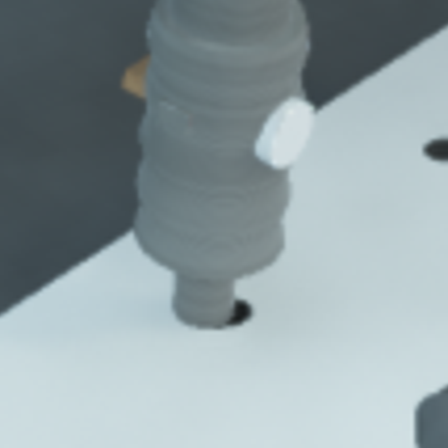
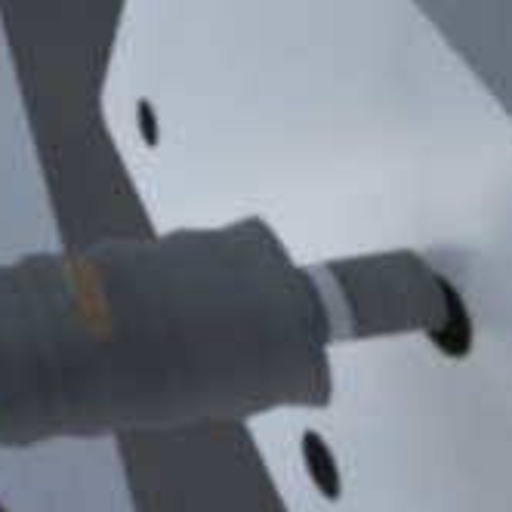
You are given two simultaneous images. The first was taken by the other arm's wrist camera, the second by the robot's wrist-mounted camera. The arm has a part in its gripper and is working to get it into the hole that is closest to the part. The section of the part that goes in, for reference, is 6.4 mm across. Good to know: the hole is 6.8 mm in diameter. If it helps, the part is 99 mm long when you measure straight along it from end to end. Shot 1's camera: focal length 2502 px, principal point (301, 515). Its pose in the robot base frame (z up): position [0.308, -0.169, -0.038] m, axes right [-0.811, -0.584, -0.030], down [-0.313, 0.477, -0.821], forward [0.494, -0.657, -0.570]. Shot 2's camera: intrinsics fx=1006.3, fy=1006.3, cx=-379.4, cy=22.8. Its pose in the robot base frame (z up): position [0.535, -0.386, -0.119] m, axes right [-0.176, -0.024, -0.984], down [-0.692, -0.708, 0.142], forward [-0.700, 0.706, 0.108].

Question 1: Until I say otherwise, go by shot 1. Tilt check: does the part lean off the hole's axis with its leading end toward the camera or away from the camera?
away

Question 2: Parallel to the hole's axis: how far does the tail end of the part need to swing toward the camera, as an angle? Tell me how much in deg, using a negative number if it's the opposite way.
-8.3

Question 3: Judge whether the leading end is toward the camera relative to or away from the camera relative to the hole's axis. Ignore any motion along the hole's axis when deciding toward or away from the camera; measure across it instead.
toward

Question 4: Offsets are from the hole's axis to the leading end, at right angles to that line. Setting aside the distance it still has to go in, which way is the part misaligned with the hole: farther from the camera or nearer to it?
Nearer

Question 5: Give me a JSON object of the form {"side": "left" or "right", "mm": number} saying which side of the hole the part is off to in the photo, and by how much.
{"side": "left", "mm": 2.1}

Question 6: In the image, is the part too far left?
Yes
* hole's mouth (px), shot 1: (221, 312)
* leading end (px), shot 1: (202, 310)
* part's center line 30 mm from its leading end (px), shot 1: (225, 64)
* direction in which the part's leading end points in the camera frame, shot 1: [-0.10, 0.73, 0.67]
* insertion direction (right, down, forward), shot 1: [0.03, 0.82, 0.57]
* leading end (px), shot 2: (423, 287)
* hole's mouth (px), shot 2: (441, 314)
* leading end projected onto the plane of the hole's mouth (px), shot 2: (433, 286)
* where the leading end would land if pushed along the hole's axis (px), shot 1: (202, 316)
